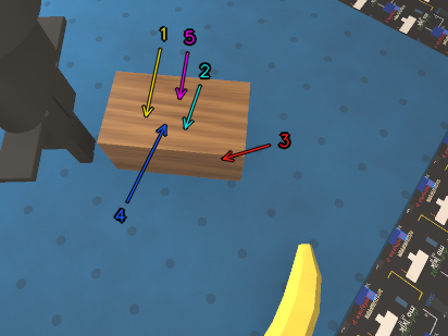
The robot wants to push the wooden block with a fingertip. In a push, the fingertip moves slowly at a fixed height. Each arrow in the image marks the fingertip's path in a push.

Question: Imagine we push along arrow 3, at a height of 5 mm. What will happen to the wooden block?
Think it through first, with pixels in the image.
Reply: The push goes from (269, 145) to (223, 158).
In the image, it goes mostly left.
The center of mass is at (180, 127). Projected to the push's height, it's at (182, 139).
The push's line passes below the center of mass.
Pushing left, below the center of mass, turns it clockwise.
Answer: It slides, and turns clockwise by about 10° (seen from above).
